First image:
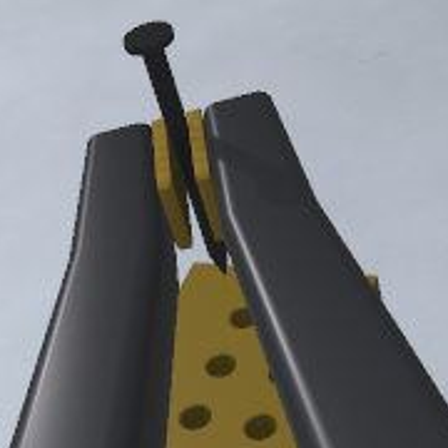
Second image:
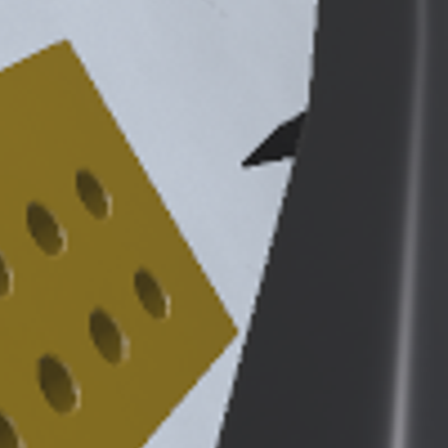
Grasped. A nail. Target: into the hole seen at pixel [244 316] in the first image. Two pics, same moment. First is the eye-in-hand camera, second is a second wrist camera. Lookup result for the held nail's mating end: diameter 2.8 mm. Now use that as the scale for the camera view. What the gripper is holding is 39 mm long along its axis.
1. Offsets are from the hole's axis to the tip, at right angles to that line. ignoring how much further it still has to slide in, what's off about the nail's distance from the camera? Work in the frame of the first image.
it's too close
